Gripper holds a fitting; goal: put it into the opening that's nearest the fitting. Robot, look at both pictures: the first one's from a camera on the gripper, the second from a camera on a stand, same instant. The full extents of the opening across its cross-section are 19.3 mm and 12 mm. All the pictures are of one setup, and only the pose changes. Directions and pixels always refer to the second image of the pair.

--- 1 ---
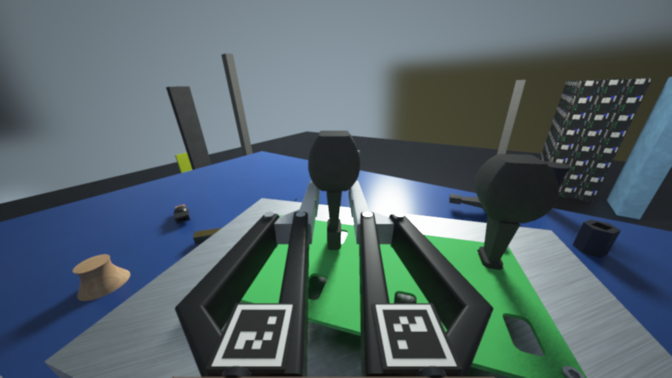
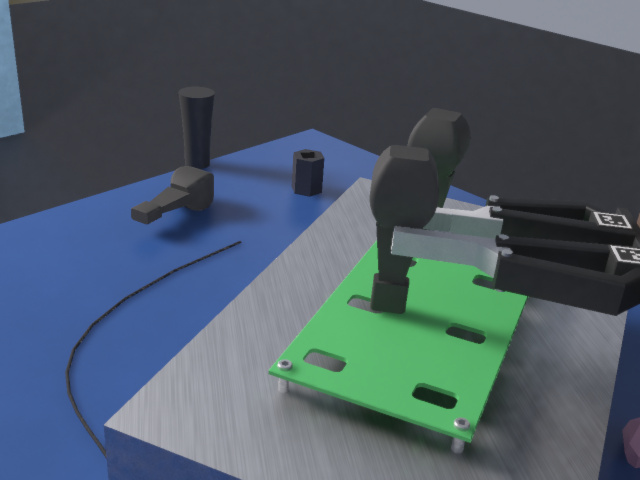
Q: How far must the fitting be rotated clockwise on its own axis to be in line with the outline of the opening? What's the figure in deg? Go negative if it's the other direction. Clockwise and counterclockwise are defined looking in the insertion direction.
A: 18
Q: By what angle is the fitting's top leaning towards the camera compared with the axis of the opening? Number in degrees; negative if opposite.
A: -3
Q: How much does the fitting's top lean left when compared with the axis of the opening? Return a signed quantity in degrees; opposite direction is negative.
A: -1
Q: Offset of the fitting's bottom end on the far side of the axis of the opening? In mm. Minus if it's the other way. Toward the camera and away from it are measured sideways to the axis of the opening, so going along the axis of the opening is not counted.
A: -3.4
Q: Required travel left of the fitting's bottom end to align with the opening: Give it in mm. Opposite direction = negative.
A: 10.5
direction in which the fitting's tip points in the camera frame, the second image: [-0.08, 0.89, 0.44]

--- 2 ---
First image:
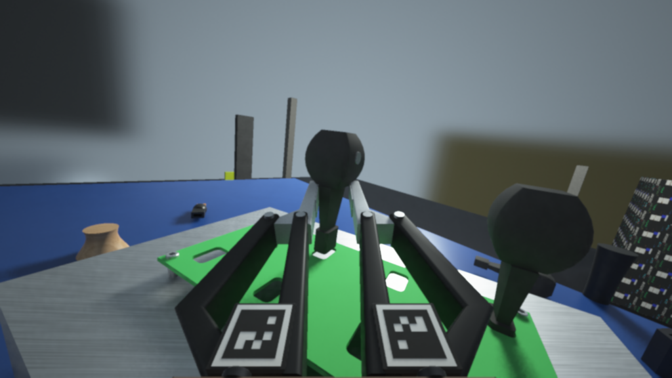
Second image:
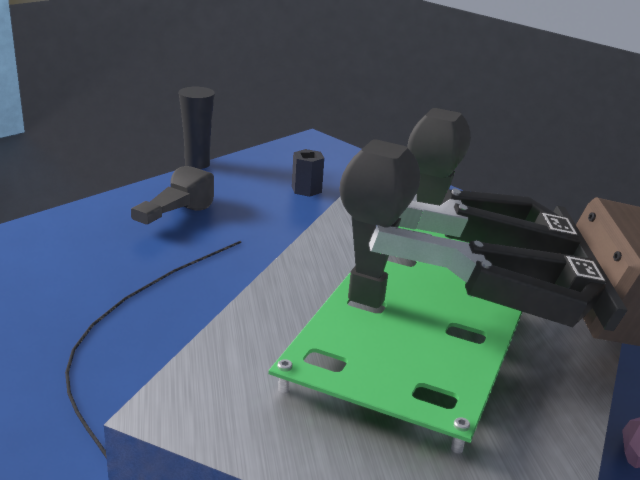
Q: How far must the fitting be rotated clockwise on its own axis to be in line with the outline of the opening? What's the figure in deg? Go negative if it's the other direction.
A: 0
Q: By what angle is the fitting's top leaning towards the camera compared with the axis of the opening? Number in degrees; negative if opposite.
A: 0
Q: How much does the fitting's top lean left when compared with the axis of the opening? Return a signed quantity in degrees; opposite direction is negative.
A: -1
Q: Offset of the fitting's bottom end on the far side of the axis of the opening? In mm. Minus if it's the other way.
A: 0.1
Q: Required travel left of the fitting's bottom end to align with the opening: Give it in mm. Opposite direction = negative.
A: -0.6
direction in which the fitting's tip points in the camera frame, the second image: [-0.07, 0.87, 0.48]

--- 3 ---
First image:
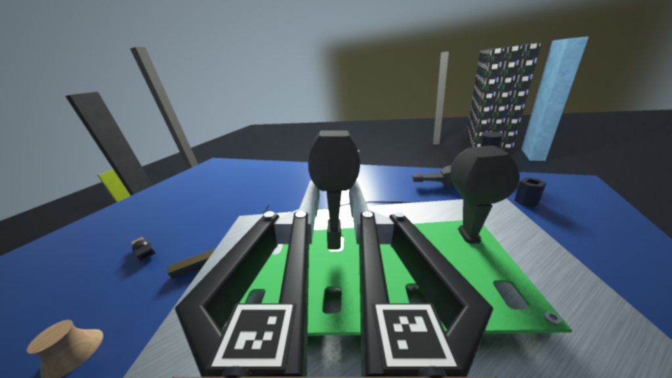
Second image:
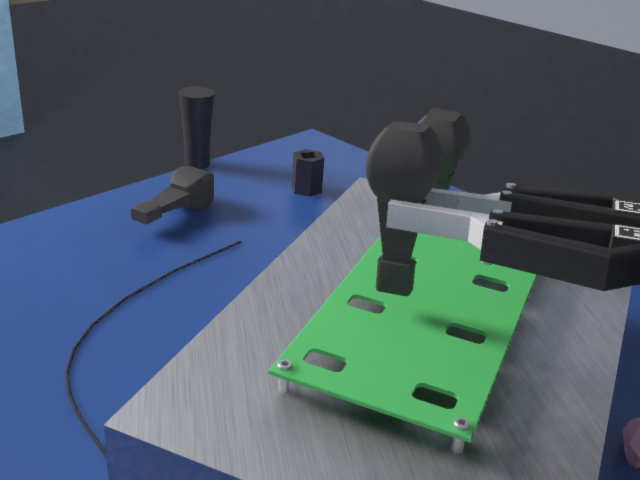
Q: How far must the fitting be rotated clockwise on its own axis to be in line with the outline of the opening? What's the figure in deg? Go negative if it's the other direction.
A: 4
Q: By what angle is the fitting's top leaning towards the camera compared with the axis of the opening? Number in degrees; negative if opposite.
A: -8
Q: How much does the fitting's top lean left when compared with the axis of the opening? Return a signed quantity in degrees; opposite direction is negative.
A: 2
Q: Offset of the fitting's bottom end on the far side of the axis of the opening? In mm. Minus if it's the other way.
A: -3.2
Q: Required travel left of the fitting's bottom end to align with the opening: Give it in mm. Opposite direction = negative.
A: 12.7
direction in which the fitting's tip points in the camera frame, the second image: [-0.04, 0.94, 0.35]

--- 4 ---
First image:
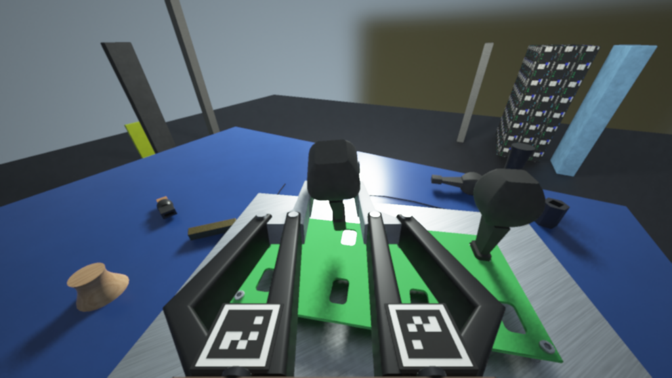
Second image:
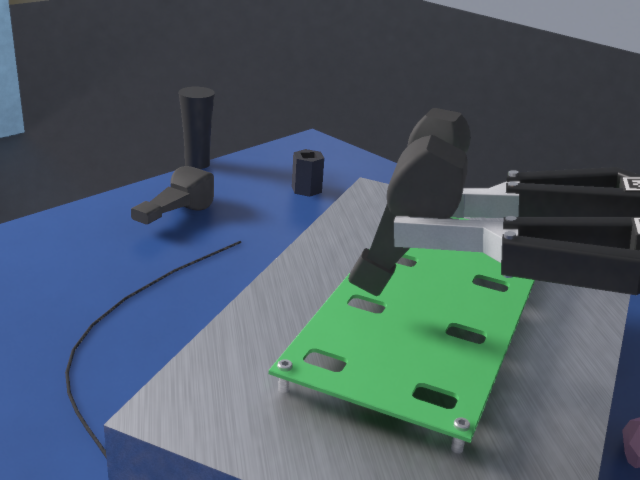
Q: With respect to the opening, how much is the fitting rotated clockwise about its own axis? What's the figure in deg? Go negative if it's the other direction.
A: -10
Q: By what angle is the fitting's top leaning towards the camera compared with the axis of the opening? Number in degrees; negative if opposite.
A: 6
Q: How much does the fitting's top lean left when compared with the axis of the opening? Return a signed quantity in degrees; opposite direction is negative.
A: -21
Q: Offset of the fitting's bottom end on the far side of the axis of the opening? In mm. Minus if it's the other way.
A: -7.6
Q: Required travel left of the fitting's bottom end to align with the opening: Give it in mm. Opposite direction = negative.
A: -2.1
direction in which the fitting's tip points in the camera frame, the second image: [-0.40, 0.73, 0.56]

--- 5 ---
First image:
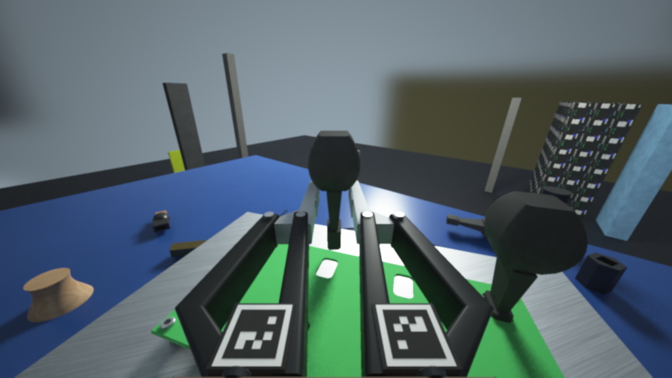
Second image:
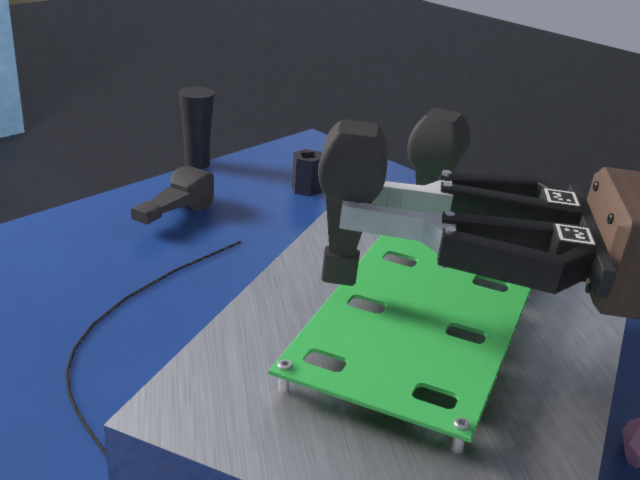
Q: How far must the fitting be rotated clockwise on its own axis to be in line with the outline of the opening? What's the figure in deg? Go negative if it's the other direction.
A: 18
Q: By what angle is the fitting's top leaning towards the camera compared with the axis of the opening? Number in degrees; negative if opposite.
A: 1
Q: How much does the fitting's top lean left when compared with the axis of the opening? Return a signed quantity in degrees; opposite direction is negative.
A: -2
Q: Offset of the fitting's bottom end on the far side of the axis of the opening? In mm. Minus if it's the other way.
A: 5.2
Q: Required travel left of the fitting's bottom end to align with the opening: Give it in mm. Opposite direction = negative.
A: -15.5
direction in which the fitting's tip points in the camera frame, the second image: [-0.10, 0.87, 0.49]

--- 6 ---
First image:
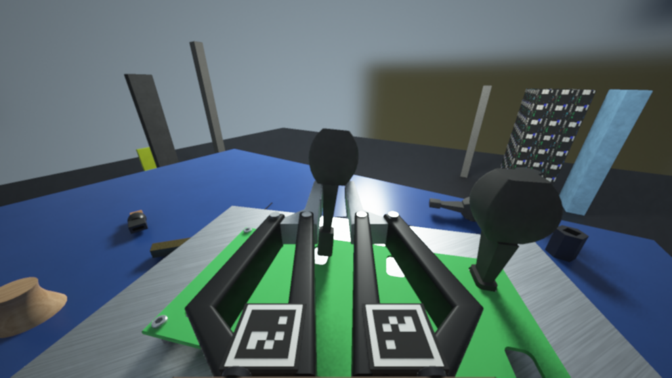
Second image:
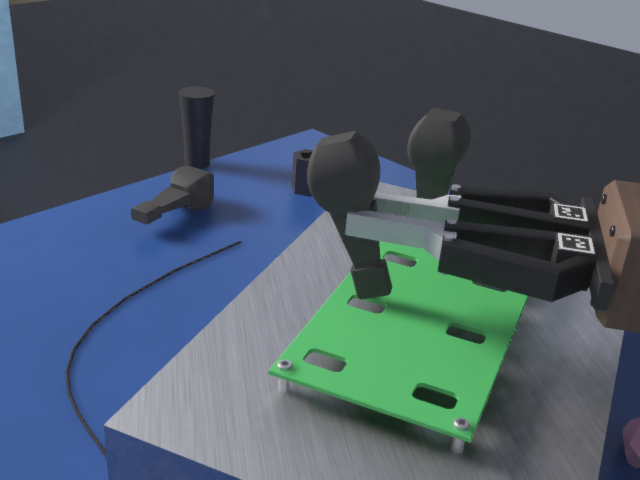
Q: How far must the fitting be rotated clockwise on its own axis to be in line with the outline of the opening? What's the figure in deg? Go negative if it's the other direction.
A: 12
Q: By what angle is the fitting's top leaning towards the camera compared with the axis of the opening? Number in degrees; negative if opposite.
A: -7
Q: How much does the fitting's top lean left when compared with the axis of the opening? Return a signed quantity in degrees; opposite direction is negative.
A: 19
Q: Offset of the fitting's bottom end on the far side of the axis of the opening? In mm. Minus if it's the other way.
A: 3.2
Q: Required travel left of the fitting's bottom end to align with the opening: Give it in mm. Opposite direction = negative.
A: 3.6
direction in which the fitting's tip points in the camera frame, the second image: [0.25, 0.91, 0.32]
